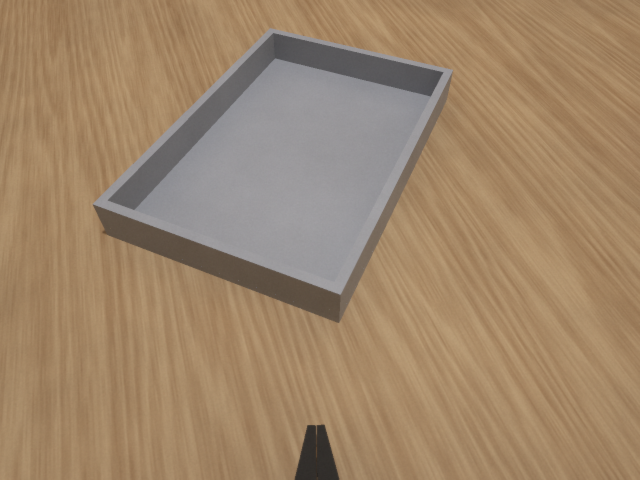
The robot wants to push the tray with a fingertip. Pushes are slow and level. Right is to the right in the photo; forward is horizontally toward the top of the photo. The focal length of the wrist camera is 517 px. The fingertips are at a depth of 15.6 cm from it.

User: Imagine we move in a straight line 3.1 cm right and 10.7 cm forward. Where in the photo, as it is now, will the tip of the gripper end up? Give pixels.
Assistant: [388, 188]

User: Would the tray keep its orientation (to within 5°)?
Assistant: Yes.
